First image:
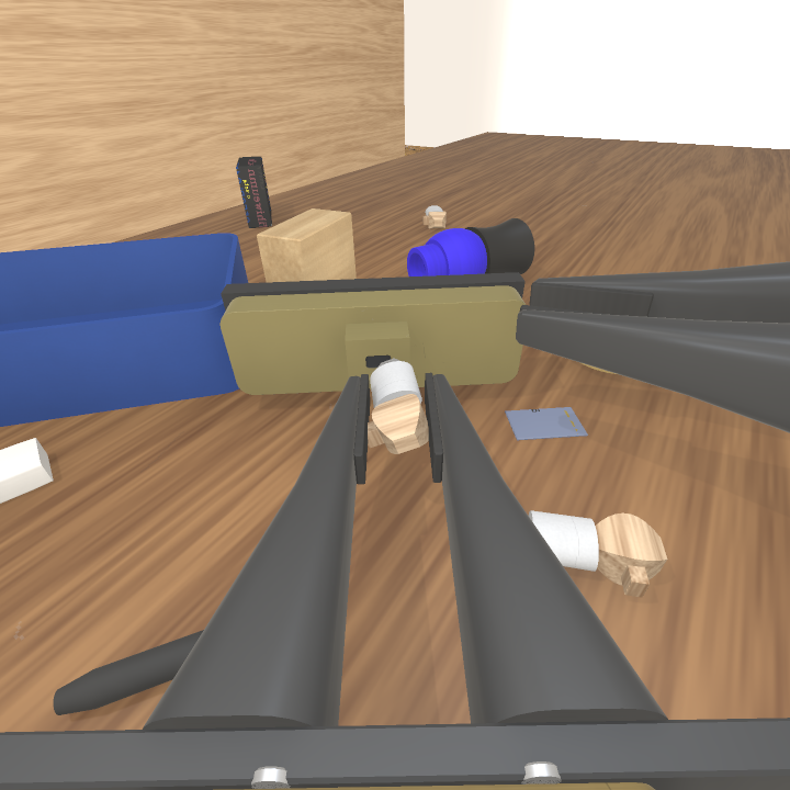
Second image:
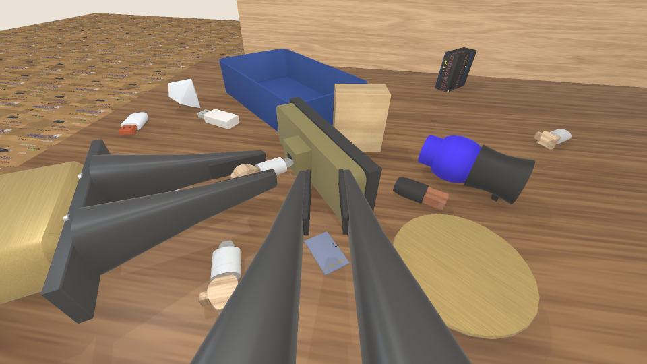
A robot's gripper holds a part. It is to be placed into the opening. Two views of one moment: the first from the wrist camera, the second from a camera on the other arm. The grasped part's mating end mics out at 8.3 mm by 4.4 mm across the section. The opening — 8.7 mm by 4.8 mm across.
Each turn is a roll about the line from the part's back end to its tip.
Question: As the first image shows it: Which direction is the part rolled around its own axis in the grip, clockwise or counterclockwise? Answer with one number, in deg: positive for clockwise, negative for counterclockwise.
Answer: -17

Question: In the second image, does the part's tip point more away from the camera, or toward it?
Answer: Away

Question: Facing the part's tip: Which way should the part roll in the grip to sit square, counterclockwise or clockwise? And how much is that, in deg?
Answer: Counterclockwise, 17°

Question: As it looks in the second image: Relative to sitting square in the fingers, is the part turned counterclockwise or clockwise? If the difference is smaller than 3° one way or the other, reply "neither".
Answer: Counterclockwise
